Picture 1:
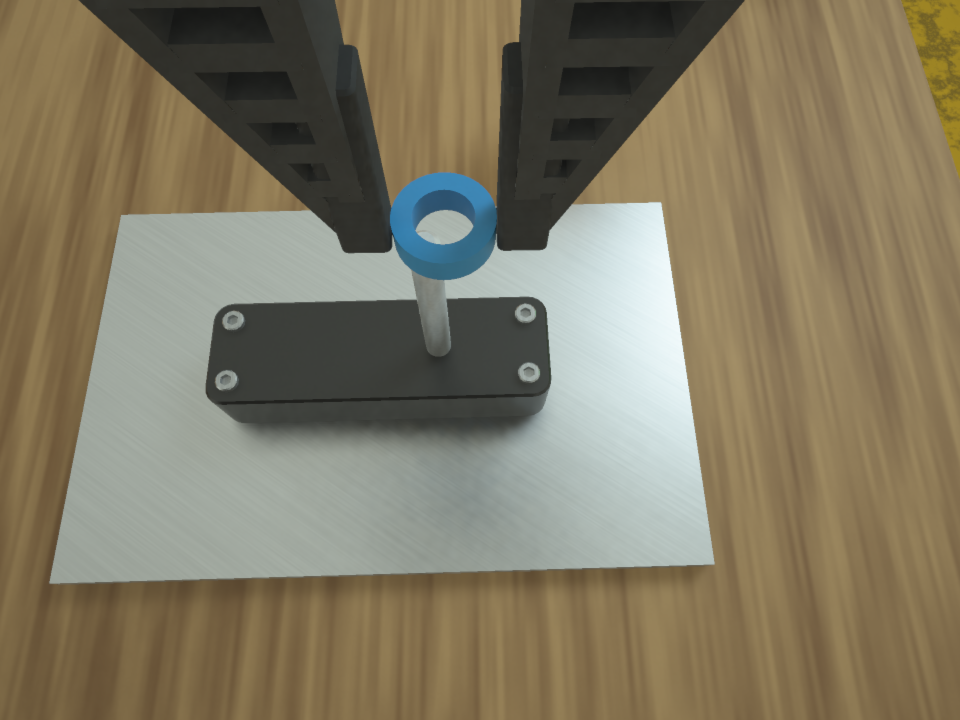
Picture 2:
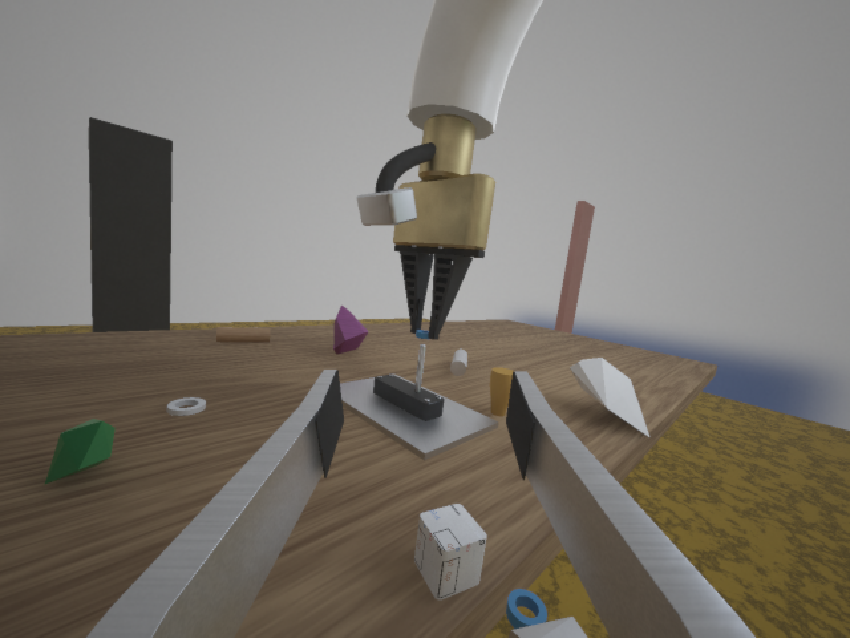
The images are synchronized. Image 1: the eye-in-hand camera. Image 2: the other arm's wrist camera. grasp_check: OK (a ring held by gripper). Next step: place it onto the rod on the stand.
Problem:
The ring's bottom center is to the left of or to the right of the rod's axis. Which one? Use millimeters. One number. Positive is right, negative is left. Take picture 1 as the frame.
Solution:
3.8
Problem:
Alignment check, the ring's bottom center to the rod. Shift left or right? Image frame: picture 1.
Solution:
Left
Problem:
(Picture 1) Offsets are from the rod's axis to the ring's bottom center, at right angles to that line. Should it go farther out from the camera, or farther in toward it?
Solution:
Farther out from the camera, 4.6 mm.
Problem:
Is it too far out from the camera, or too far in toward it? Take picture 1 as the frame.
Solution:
Too far in toward the camera, 4.6 mm.
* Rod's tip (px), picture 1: [423, 241]
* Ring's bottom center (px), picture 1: [445, 236]
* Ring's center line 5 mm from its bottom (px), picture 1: [443, 218]
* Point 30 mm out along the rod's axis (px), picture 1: [405, 124]
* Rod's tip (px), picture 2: [423, 344]
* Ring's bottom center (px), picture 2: [424, 337]
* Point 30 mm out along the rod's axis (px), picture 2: [426, 314]
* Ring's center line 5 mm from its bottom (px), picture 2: [424, 332]
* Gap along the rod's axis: 8.5 mm
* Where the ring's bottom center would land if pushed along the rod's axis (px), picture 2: [423, 346]
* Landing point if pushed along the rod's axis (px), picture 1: [447, 262]
